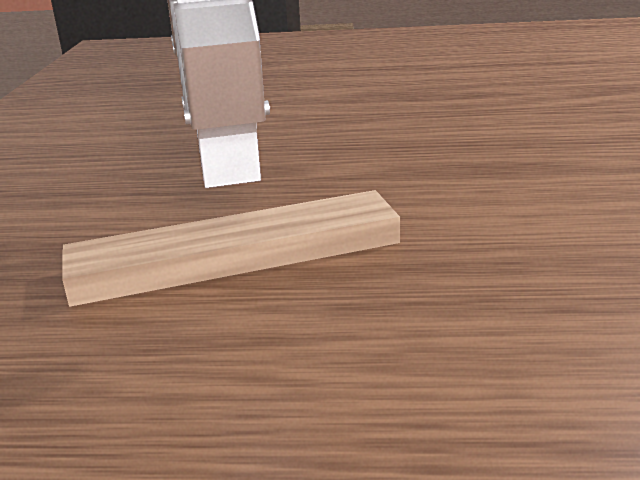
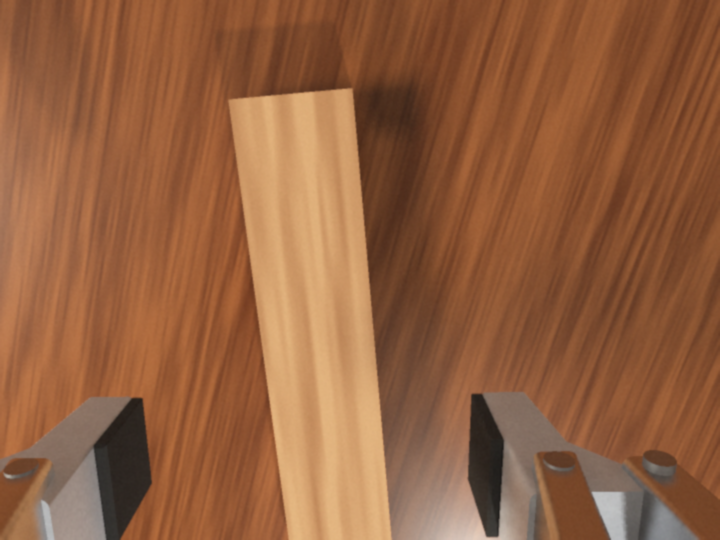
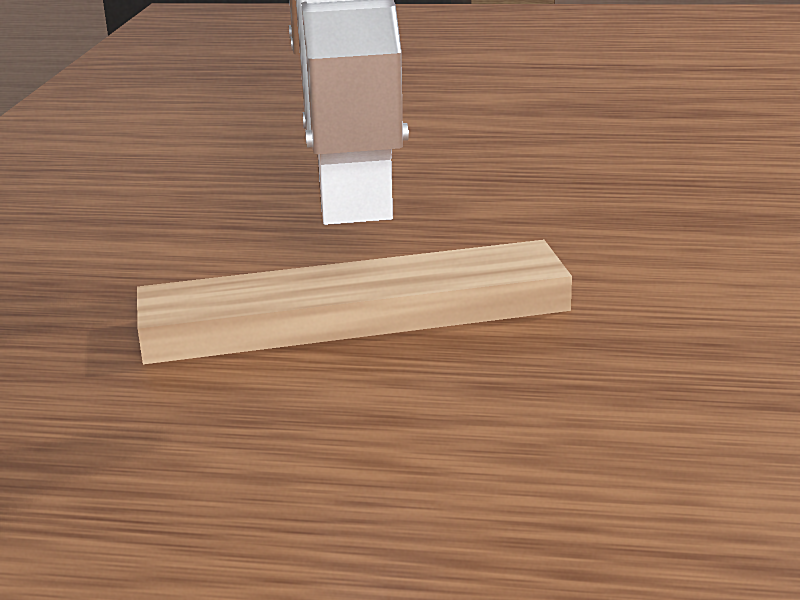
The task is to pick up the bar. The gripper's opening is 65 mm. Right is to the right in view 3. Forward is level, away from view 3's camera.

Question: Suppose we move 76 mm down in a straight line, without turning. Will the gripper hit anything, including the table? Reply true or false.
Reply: true
